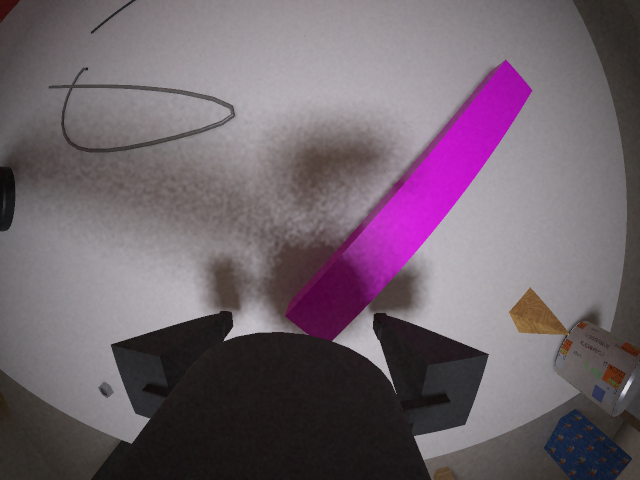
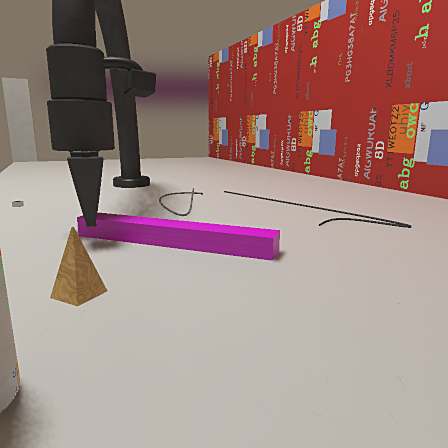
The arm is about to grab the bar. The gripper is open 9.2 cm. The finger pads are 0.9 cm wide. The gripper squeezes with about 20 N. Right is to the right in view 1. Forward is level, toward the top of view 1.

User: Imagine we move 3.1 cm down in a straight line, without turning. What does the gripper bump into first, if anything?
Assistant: The table
